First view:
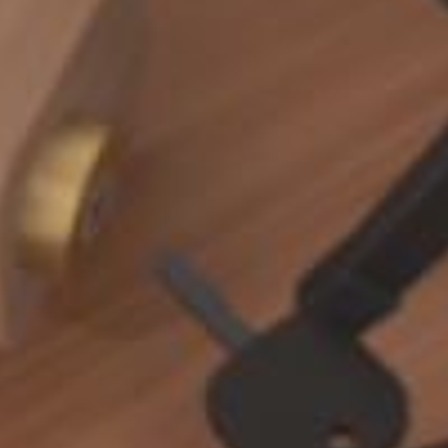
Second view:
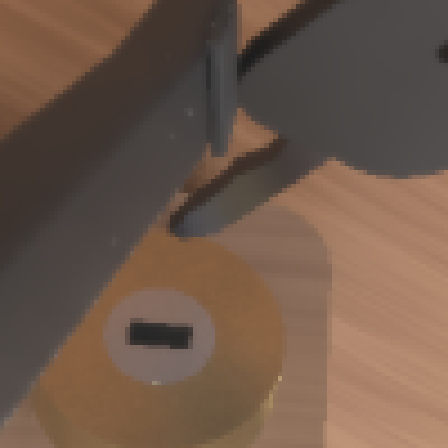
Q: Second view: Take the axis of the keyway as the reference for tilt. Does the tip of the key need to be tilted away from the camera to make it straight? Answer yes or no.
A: no
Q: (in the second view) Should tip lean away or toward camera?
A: toward
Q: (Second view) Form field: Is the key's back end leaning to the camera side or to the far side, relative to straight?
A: The back end leans 2° to the camera side.
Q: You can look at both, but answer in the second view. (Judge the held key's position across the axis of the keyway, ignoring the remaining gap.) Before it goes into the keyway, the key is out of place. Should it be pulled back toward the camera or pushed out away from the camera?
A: Pulled back
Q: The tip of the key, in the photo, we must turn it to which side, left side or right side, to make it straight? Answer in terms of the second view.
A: right
